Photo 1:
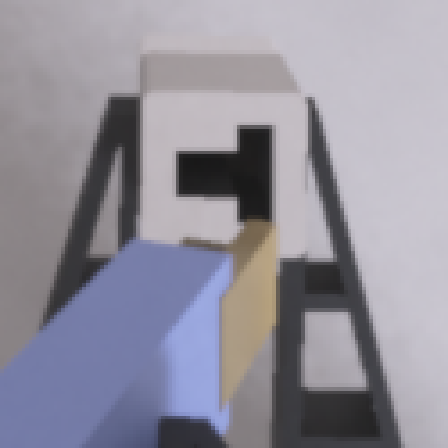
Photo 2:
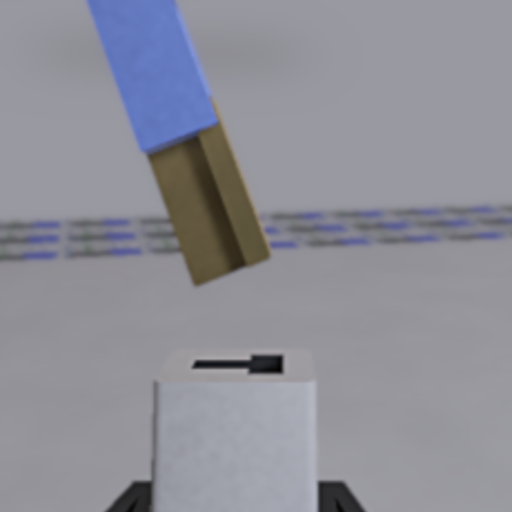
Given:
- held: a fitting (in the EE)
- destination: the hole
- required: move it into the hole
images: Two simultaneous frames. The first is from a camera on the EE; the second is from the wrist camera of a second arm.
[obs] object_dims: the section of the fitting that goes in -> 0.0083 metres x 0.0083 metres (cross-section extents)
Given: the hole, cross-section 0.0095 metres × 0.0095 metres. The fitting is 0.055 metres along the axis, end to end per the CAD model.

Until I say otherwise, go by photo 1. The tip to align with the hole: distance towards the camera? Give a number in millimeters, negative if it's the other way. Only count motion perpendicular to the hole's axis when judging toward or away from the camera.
4.1
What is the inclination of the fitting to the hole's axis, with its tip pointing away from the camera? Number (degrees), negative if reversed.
6
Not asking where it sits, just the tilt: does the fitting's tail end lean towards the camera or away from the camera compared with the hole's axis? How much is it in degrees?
towards, 6°
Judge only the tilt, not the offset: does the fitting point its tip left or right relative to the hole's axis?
right
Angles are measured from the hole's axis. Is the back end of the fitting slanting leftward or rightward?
It slants leftward.
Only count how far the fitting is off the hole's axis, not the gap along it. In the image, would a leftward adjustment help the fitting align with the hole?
No
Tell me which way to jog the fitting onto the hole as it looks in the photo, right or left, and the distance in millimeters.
Right, 1.3 millimeters
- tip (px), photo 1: (231, 262)
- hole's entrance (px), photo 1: (224, 174)
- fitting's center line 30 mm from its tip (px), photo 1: (104, 429)
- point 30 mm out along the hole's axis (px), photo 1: (262, 318)
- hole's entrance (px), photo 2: (238, 364)
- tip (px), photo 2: (234, 271)
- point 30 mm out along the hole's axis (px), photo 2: (240, 79)
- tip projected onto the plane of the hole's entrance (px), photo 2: (233, 373)
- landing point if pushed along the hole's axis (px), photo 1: (221, 219)
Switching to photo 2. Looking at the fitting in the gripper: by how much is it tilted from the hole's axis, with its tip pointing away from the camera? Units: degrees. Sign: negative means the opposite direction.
-2
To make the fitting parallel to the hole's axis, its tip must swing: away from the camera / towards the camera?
away
